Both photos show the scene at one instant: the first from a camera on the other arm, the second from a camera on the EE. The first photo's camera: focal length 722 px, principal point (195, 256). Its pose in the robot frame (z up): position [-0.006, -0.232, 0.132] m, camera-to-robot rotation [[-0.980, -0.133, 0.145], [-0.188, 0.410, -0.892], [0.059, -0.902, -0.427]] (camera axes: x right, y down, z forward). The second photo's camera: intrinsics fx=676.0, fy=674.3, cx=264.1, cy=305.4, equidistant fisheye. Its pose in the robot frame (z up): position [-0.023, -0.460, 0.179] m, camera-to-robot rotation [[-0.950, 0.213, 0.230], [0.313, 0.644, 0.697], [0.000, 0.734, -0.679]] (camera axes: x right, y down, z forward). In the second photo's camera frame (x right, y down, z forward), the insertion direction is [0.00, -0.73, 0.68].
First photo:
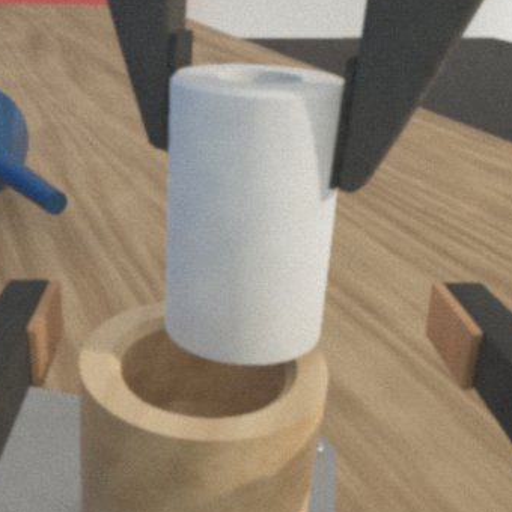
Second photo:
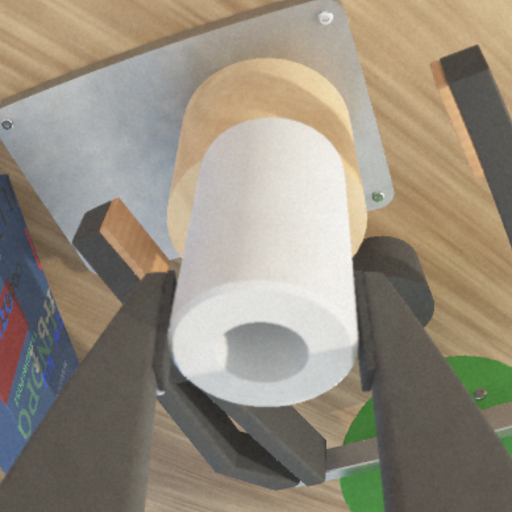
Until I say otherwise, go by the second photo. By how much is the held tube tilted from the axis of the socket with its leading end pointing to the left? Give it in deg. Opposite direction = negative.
-2

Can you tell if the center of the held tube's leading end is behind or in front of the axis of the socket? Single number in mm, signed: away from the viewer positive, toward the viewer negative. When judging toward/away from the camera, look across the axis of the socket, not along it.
-15

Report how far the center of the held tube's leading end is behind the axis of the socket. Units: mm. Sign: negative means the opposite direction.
-15

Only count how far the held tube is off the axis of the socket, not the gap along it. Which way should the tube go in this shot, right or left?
It should go left.

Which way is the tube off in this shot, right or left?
It's off to the right.

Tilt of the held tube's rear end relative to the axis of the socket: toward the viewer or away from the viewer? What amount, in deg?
toward, 2°

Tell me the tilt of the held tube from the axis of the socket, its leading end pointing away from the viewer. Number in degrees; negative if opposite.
2

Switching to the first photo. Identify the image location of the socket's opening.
(204, 359)

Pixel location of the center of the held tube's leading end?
(241, 324)

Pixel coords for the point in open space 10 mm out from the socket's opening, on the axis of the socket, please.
(207, 317)

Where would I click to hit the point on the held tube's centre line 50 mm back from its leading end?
(258, 94)

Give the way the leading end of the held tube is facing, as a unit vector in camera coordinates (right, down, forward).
[-0.04, 0.92, 0.38]

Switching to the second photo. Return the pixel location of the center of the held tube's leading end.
(272, 179)

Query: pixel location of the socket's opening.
(266, 224)

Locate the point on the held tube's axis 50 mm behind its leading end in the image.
(263, 339)

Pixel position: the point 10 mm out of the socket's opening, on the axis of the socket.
(267, 251)

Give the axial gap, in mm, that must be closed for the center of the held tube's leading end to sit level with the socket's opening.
1 mm

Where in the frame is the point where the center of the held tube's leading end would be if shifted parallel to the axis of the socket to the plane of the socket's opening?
(272, 176)

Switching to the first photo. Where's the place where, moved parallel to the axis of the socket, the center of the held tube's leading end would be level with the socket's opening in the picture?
(241, 329)
